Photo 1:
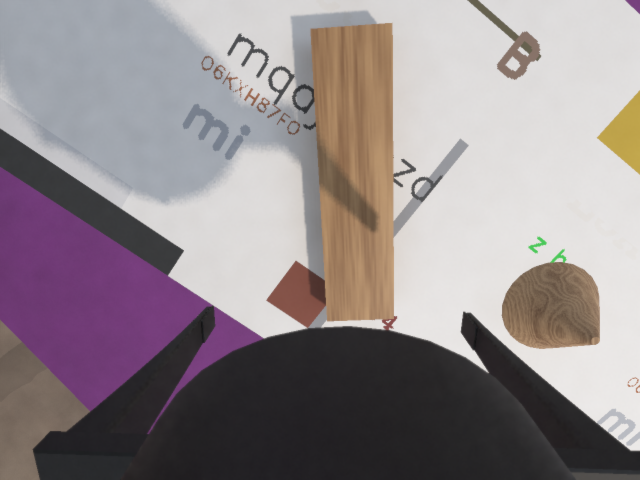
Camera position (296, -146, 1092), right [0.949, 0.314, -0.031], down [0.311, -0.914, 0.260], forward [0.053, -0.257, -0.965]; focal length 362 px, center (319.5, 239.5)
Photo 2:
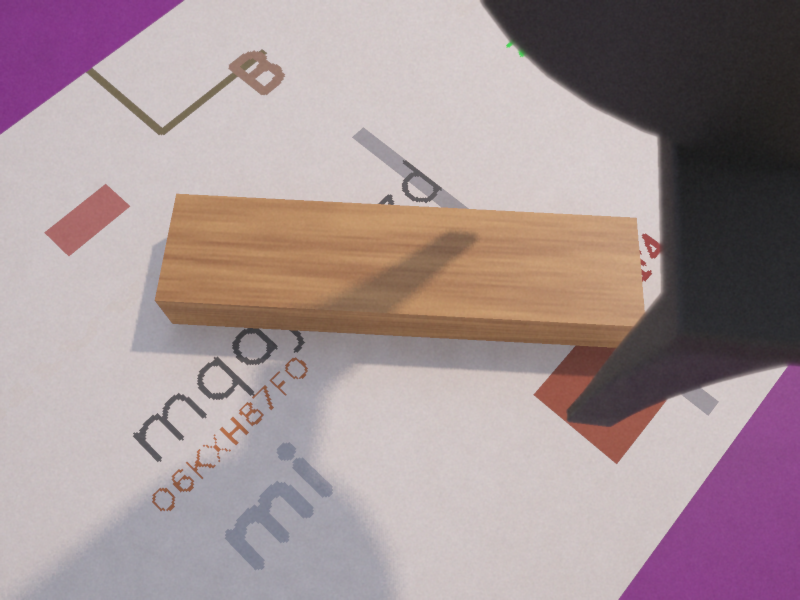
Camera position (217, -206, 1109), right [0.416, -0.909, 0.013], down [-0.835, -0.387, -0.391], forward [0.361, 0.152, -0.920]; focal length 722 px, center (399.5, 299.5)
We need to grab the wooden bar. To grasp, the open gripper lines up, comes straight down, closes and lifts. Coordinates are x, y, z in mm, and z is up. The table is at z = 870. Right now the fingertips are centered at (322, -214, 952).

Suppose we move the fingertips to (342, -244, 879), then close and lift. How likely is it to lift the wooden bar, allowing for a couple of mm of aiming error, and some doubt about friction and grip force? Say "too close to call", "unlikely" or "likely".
too close to call
